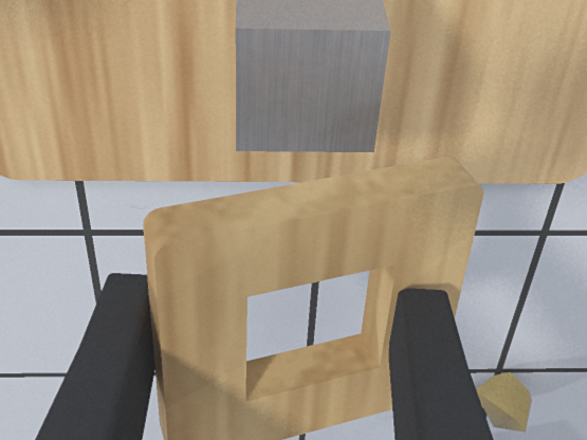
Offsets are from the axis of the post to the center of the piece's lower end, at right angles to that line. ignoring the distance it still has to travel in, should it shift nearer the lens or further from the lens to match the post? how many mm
nearer the lens, 22.6 mm

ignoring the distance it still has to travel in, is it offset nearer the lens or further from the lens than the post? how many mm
further from the lens, 22.6 mm

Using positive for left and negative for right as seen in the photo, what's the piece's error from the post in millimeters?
+3.1 mm

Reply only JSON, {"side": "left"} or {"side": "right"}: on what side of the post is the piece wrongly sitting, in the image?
{"side": "left"}

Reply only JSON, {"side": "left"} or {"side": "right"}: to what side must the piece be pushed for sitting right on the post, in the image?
{"side": "right"}

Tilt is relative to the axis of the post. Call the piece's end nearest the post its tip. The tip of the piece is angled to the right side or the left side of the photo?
It is angled to the left side.

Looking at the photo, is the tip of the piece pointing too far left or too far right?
It's pointing too far left.

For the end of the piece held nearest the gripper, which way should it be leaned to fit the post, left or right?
left
